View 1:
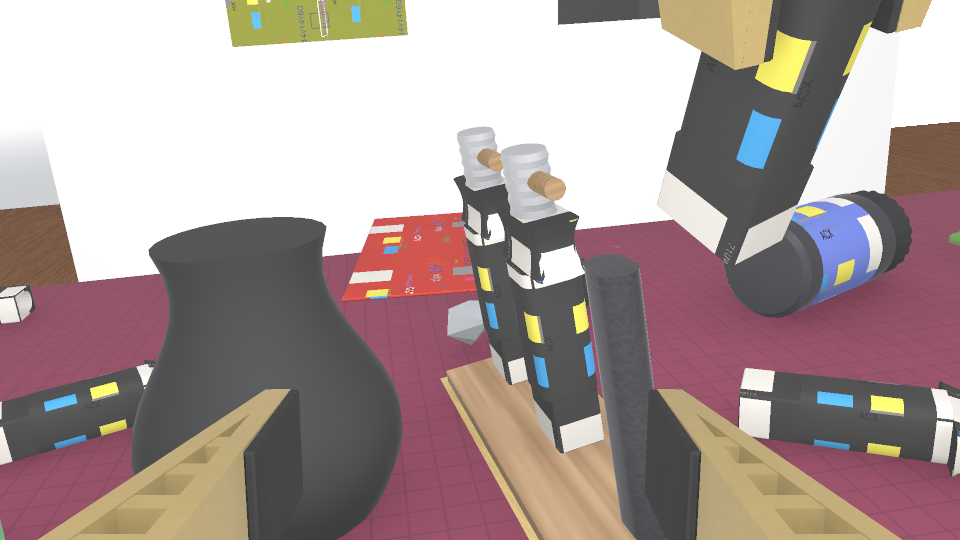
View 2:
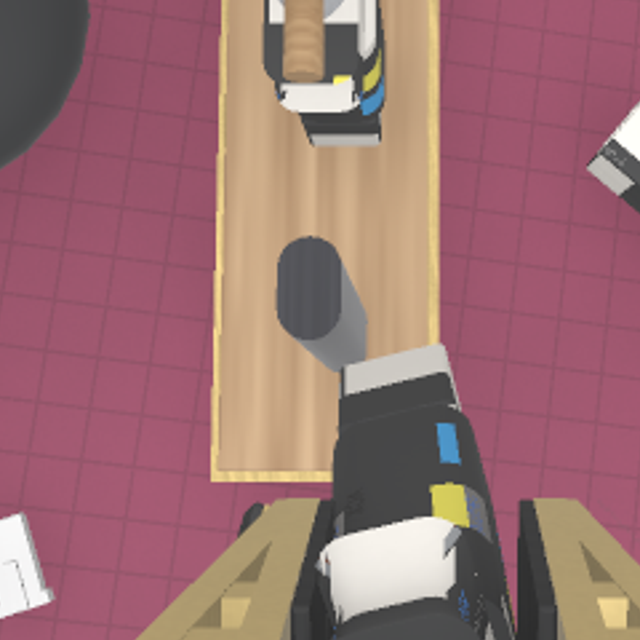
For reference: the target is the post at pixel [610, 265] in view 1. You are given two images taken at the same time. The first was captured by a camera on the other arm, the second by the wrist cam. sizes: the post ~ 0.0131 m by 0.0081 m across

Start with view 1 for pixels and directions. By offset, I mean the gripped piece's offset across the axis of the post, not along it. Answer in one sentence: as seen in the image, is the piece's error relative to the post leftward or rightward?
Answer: Its error is rightward.

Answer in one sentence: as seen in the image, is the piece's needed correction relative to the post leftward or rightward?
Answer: Its needed correction is leftward.

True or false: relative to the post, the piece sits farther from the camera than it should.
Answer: False

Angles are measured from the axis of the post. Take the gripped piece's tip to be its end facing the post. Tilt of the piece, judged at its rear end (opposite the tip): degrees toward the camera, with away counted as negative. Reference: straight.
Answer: 24.7°

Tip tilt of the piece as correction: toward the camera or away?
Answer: As correction, the tip should be tilted 24.7° toward the camera.

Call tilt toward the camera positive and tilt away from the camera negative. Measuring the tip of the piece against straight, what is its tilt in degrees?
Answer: -24.7°

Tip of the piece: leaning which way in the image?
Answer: Left

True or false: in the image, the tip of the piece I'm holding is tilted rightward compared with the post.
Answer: False

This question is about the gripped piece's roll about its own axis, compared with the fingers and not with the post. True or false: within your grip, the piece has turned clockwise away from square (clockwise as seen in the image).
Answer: False

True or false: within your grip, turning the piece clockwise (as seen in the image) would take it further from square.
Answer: False

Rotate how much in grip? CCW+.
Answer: -13.6°

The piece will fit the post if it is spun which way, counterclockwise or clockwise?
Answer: clockwise
